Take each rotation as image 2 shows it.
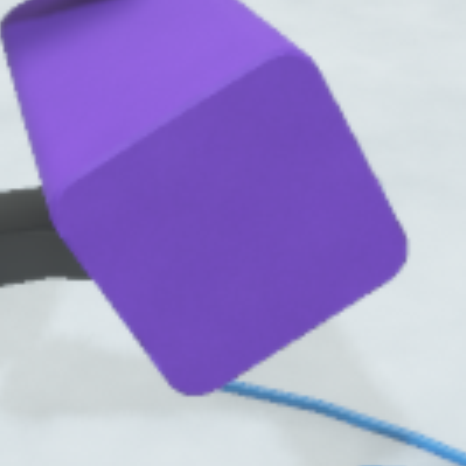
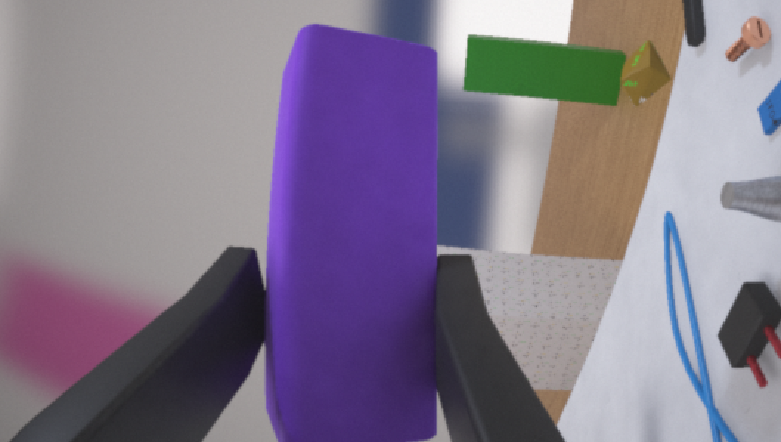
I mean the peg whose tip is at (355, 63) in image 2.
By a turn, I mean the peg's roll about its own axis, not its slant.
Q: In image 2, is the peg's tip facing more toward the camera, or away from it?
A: Away
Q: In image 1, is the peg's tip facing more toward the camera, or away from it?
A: Toward
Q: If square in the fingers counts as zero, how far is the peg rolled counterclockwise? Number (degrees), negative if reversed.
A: -26.3
